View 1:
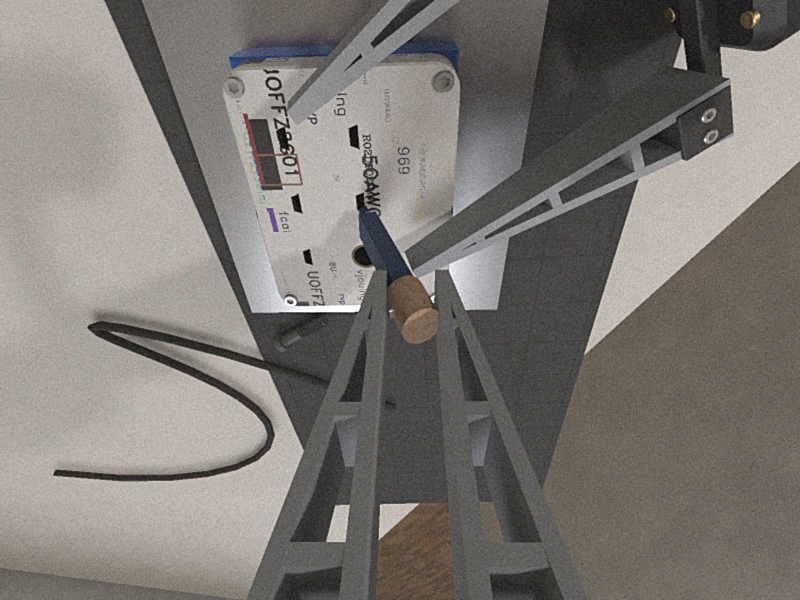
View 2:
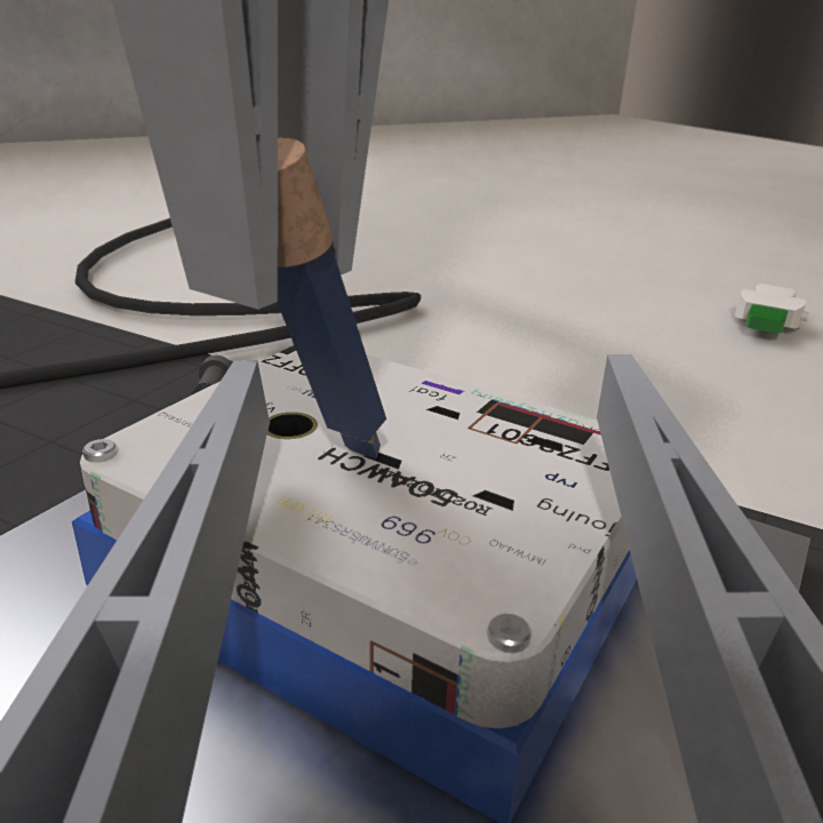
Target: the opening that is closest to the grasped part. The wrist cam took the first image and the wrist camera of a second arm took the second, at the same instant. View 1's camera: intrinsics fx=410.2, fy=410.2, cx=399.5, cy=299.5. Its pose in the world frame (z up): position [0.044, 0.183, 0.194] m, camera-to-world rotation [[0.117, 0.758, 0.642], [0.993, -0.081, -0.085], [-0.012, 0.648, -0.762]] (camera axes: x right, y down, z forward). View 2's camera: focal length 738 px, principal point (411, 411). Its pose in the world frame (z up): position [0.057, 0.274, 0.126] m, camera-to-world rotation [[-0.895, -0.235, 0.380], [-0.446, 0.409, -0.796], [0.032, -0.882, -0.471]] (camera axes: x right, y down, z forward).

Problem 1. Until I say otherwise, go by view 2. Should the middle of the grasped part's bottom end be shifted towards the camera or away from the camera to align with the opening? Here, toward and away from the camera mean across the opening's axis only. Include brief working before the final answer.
View 2: tip at (366, 450), opening at (385, 459)
View 1: tip at (361, 213), opening at (360, 202)
Let g be the gap along the axis, d the offset away from view 2's camera, and s the offset to the right in view 2
s ≈ -4.0 mm
In view 2 it looks 1.9 mm out along the axis: 0.85 g + 0.53 d + 0.01 s = 1.9
In view 1 it looks 1.4 mm across the axis (right is positive): -0.67 d - 0.75 s = 1.4
Solving: g = 0.8 mm, d = 2.4 mm
Answer: Towards
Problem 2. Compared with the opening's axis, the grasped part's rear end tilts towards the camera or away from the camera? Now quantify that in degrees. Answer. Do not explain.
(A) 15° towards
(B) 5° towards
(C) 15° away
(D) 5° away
A
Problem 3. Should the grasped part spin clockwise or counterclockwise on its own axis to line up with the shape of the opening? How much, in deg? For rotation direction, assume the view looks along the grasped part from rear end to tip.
3° counterclockwise
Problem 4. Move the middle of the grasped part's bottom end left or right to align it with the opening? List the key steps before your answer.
Tip at (366, 450), opening at (385, 459)
Gap along the axis ≈ 0.8 mm
Pushed straight in, it lands at (366, 453)
Its miss has a component of 18.7 px left
Scale that way ≈ 4.72 px/mm
Offset = 18.7 / 4.72 = 4.0 mm
Answer: Right
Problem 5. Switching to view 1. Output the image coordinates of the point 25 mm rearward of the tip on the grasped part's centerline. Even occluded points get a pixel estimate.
(380, 248)
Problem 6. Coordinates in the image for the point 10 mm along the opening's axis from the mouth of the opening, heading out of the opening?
(358, 214)
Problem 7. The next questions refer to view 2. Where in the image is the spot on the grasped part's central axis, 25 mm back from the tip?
(334, 361)
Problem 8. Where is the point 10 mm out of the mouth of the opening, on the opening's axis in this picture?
(385, 417)
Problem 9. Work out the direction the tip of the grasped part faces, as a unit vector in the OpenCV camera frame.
[0.20, 0.71, 0.67]
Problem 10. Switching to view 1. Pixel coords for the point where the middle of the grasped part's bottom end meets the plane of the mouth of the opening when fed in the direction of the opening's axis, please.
(362, 213)
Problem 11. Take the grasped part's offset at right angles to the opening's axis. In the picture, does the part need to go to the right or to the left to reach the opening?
It needs to go to the left.
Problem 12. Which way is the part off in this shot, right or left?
It's off to the right.
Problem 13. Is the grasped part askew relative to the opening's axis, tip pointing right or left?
Left
